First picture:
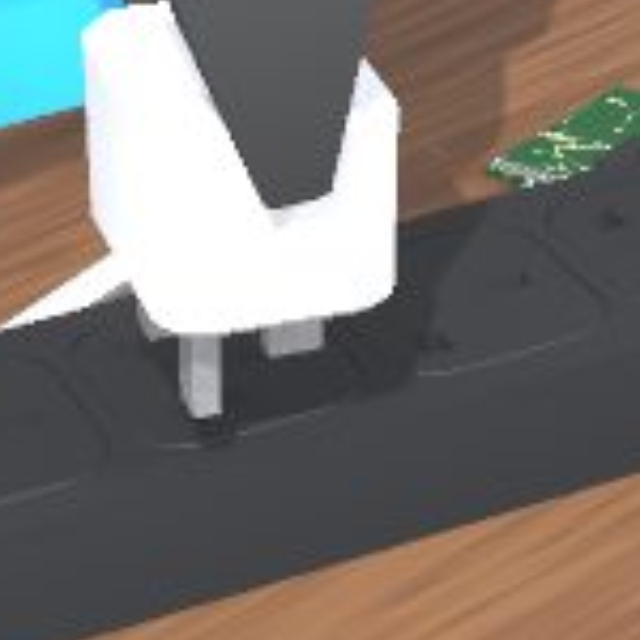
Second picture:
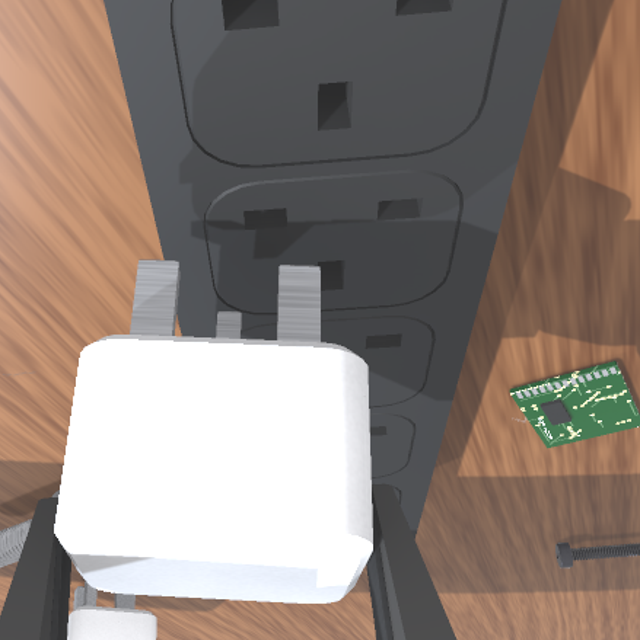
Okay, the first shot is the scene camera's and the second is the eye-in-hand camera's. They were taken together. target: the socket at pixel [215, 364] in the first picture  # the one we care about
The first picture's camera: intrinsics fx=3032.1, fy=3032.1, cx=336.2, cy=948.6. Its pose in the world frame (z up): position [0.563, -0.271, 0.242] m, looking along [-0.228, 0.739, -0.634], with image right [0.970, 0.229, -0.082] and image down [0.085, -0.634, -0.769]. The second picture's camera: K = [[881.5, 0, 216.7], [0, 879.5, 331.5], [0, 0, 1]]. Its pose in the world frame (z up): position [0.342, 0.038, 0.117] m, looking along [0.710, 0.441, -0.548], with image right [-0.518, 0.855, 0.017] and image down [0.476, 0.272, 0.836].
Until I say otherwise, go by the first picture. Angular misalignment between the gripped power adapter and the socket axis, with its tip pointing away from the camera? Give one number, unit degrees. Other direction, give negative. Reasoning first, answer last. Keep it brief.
If it were straight, the gripped power adapter would be seen about 62° from end-on
It's seen about 59° from end-on
Its tail end leans 62 - 59 = 3° nearer to the camera, so its tip points further from the camera
Final answer: 3
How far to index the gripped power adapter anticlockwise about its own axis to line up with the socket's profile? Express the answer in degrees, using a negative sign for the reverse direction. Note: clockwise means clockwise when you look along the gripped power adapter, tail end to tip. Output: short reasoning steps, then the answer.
Across its tip, its midline runs from (164, 369) to (317, 343)
Matched to the socket, that would run from (167, 373) to (315, 340)
So it's rolled about 4° clockwise
Final answer: 4
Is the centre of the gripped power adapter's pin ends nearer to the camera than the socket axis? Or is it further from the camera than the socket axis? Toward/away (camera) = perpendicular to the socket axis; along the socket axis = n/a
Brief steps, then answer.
The first picture: tip at (241, 356), socket at (215, 364)
The second picture: tip at (229, 299), socket at (331, 250)
Let g be the gap along the axis, d the offset away from the first picture's camera, and s the offset to the right in the first picture
s ≈ 4.0 mm
In the first picture it looks 0.7 mm out along the axis: 0.88 g + 0.47 d = 0.7
In the second picture it looks -17.7 mm across the axis (right is positive): 0.92 d - 0.39 s = -17.7
Solving: g = 10.2 mm, d = -17.5 mm
Final answer: Nearer
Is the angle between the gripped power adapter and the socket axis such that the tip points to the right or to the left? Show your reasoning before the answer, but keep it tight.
Tip at (241, 356)
30 mm back along its center line: (238, 166)
If it were straight, that would be at (219, 162)
The difference has a component of 18.9 px to the right
At about 7.26 px/mm, that's 18.9 / 7.26 = 2.6 mm
Its tail end leans asin(2.6 / 30) = 5° that way, so its tip points to the left
Final answer: Left
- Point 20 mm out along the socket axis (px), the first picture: (200, 243)
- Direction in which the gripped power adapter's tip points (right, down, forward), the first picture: [-0.01, 0.74, 0.67]
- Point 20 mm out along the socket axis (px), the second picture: (342, 347)
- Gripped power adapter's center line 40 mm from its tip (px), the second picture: (215, 534)
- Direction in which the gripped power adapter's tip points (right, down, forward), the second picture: [0.06, -0.87, 0.49]
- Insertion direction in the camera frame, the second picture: [-0.02, -0.84, 0.55]
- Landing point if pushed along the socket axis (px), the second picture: (228, 251)
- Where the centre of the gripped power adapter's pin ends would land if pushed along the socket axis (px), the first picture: (248, 419)
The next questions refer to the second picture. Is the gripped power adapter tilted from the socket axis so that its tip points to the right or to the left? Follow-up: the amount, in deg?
Right, 5°
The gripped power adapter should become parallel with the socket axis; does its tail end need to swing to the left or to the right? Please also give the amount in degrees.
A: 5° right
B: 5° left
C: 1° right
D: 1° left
A
